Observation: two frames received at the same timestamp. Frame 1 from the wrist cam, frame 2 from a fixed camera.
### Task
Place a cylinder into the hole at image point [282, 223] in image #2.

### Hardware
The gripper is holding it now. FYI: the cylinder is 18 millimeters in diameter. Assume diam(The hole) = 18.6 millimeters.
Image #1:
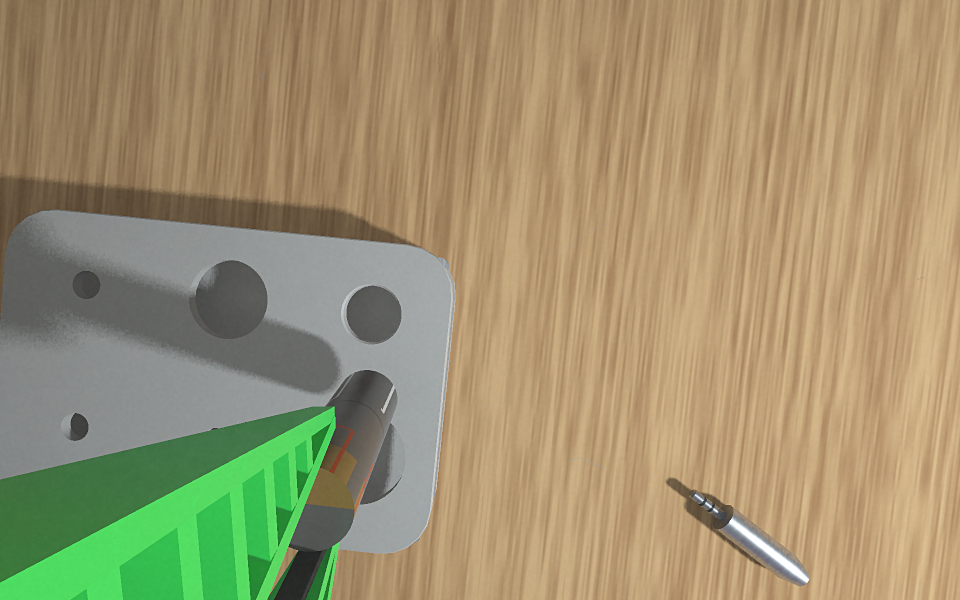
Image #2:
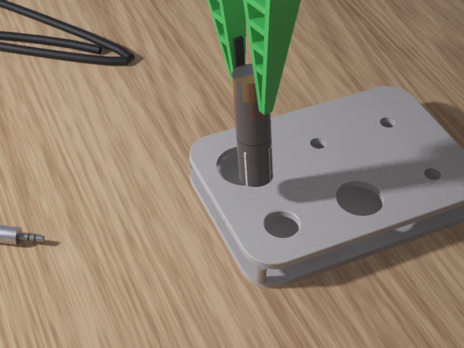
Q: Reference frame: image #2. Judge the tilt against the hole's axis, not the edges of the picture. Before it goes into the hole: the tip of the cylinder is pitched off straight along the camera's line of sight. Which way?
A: Toward the lens
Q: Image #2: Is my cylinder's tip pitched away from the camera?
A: No.
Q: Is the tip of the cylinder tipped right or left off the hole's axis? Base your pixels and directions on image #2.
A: right
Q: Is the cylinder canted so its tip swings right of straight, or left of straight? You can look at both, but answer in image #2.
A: Right
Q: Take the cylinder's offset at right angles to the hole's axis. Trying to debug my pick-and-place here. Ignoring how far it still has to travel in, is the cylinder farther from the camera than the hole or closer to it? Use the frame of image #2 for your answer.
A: Farther
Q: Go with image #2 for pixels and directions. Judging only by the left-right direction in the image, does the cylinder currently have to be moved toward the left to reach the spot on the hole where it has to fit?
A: No
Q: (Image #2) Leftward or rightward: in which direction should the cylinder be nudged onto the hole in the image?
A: Rightward
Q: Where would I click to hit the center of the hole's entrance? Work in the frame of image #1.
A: [371, 314]
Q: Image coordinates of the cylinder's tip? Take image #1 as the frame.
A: [367, 398]
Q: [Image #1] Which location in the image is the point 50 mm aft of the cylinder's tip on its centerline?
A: [325, 476]
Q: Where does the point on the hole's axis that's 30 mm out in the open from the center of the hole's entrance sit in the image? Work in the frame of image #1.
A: [349, 319]
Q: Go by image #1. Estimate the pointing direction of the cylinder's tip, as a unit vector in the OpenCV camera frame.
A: [0.00, -0.17, 0.99]
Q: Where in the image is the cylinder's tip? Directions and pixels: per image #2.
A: [256, 176]
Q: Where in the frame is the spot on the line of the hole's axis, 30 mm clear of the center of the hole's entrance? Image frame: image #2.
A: [286, 183]
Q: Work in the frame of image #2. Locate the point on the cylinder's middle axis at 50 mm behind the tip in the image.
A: [251, 97]
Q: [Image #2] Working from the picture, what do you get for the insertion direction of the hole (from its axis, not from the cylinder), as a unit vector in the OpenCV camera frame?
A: [-0.02, 0.70, 0.71]
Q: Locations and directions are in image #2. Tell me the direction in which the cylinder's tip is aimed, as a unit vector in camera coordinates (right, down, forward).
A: [0.06, 0.78, 0.63]
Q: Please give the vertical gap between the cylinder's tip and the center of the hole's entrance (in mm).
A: 14 mm
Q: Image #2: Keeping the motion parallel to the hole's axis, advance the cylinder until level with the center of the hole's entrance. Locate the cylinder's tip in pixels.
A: [255, 194]
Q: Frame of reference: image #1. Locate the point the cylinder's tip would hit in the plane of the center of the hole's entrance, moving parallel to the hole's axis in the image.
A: [376, 390]
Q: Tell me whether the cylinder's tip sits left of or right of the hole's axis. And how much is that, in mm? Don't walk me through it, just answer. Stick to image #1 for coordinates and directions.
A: right, 2 mm
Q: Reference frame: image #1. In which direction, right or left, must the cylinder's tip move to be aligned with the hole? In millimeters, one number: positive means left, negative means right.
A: 2
